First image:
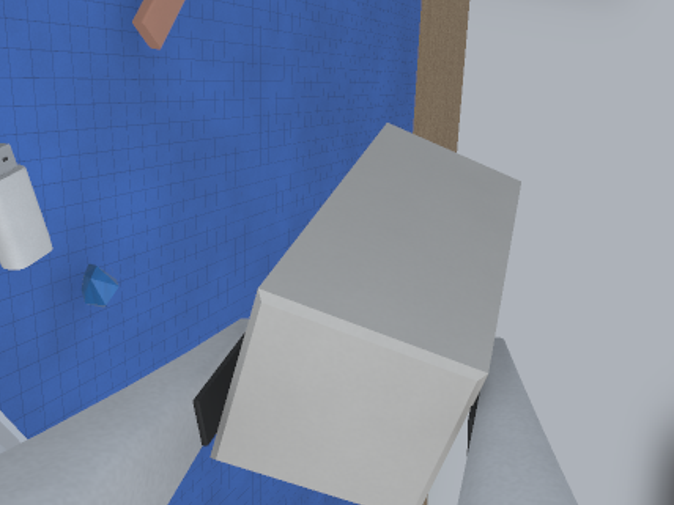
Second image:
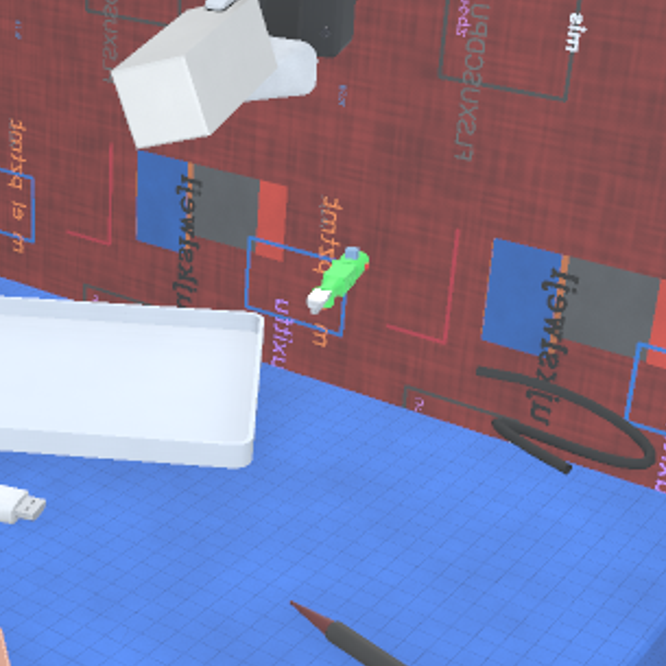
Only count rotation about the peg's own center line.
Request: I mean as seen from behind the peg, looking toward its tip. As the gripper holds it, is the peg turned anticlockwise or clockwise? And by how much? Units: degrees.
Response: Clockwise, 20°
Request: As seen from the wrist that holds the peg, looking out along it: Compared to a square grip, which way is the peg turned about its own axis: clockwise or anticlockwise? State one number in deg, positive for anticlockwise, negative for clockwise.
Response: -20
